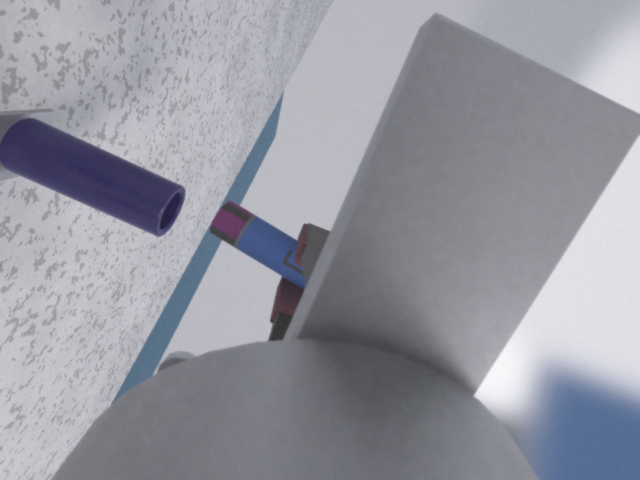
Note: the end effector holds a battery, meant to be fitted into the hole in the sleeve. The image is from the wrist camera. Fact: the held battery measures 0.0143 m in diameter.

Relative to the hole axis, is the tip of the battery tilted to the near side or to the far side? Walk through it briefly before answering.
If it were straight, the battery would be seen about 80° from end-on
It's seen about 76° from end-on
Its back end leans 80 - 76 = 4° to the near side, so its tip points to the far side
=> far side

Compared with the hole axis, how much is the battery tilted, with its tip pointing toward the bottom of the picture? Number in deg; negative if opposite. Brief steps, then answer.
Tip at (220, 216)
30 mm back along its center line: (289, 258)
If it were straight, that would be at (294, 249)
The difference has a component of 9.4 px toward the bottom of the picture
At about 2.67 px/mm, that's 9.4 / 2.67 = 3.5 mm
Its back end leans asin(3.5 / 30) = 7° that way, so its tip points toward the top of the picture
=> -7

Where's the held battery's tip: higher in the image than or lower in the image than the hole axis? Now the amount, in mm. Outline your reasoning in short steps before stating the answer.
Tip at (220, 216), hole at (171, 211)
Gap along the axis ≈ 16.4 mm
Pushed straight in, it lands at (179, 197)
Its miss has a component of 16.0 px toward the top of the picture
Scale that way ≈ 2.74 px/mm
Offset = 16.0 / 2.74 = 5.8 mm
=> higher, 5.8 mm

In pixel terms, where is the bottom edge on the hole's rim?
(162, 230)

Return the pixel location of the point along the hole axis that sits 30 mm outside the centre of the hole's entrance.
(247, 245)

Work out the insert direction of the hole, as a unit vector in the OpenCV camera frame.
[-0.90, -0.42, -0.09]

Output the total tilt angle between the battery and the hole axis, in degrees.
8 degrees
